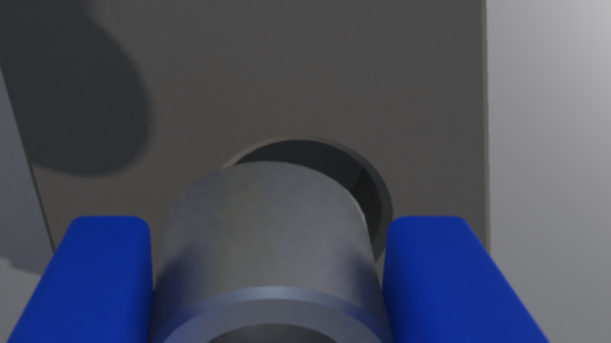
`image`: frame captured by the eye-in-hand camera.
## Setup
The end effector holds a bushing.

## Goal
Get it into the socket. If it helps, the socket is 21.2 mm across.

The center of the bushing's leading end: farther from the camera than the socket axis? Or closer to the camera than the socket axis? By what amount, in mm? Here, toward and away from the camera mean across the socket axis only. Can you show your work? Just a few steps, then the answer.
Leading end at (264, 241), socket at (296, 220)
Gap along the axis ≈ 14.3 mm
Pushed straight in, it lands at (262, 170)
Its miss has a component of 51.6 px closer to the camera
Scale that way ≈ 7.1 px/mm
Offset = 51.6 / 7.1 = 7.3 mm
Answer: Closer, 7.3 mm

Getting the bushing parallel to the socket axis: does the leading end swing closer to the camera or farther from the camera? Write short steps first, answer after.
Leading end at (264, 241)
10 mm back along its center line: (268, 325)
If it were straight, that would be at (265, 309)
The difference has a component of 16.5 px farther from the camera
At about 9.15 px/mm, that's 16.5 / 9.15 = 1.8 mm
Its rear end leans asin(1.8 / 10) = 10° that way, so its leading end points closer to the camera
Answer: Farther

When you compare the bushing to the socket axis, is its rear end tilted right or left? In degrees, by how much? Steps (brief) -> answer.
Leading end at (264, 241)
10 mm back along its center line: (268, 325)
If it were straight, that would be at (265, 309)
The difference has a component of 1.5 px right
At about 11.38 px/mm, that's 1.5 / 11.38 = 0.1 mm
Its rear end leans asin(0.1 / 10) = 1° that way, so its leading end points left
Answer: Right, 1°
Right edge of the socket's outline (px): (383, 216)
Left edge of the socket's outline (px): (211, 225)
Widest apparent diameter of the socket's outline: 172 px
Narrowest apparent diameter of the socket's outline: 145 px
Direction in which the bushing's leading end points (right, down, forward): [0.00, -0.52, 0.85]
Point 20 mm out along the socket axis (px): (308, 337)
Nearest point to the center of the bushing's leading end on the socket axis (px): (304, 298)
